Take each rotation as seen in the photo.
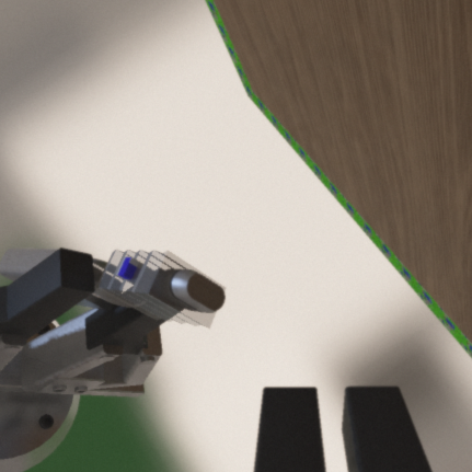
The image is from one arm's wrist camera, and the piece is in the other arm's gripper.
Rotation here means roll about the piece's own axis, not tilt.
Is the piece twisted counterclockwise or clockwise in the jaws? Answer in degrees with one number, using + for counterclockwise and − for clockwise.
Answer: -17
